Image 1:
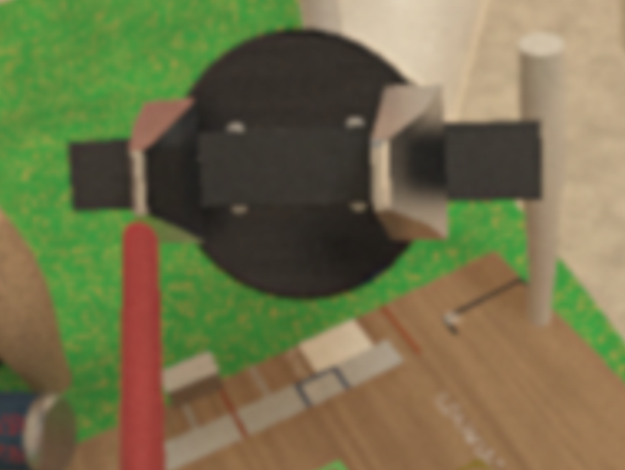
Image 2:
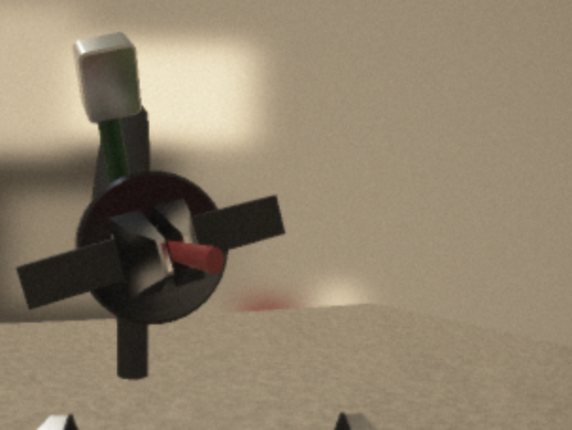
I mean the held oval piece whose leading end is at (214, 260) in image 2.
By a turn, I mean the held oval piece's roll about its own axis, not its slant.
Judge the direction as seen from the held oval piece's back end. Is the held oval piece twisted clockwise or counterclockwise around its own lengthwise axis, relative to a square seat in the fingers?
Counterclockwise

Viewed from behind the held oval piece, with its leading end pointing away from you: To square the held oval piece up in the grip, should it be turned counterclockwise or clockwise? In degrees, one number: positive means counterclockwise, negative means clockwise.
-16.3

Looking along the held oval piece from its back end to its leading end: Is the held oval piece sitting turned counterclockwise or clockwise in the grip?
Counterclockwise
